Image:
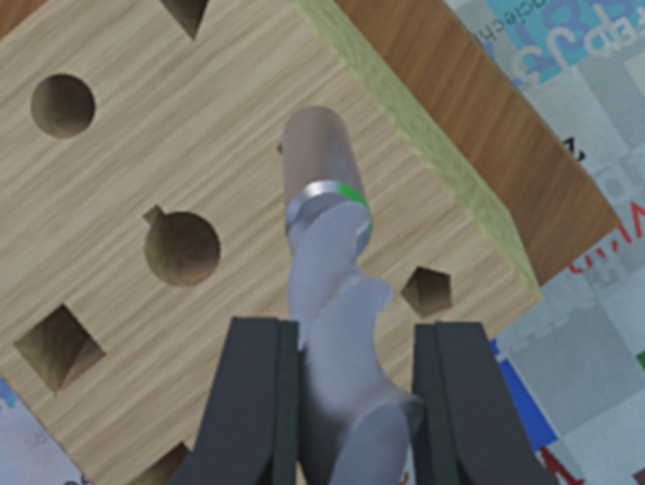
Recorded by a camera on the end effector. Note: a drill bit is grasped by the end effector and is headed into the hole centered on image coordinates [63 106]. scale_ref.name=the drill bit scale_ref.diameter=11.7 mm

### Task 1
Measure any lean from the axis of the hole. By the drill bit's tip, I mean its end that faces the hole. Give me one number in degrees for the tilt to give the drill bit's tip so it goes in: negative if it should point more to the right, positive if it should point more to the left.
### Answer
-4°
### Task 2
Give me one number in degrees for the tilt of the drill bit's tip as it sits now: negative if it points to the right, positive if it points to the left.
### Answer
+4°
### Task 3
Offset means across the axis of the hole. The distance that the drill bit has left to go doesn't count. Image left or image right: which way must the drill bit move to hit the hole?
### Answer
Image left
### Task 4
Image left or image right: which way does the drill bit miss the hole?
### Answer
Image right
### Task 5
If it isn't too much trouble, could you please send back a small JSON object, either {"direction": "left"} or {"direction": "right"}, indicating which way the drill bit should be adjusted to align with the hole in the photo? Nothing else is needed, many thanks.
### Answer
{"direction": "left"}
